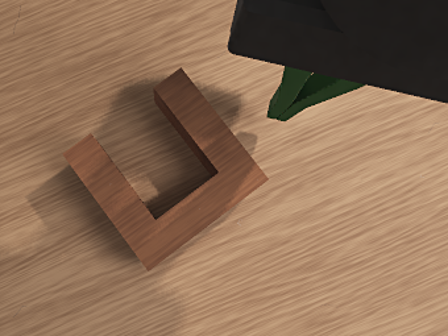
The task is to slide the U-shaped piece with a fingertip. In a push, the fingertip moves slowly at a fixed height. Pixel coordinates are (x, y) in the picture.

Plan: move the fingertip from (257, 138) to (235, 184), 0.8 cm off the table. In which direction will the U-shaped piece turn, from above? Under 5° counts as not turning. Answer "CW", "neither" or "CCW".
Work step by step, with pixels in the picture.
In the picture, it goes mostly down.
The center of mass is at (171, 178).
The push's line passes right of the center of mass.
Pushing down, right of the center of mass, turns it clockwise.
Answer: CW
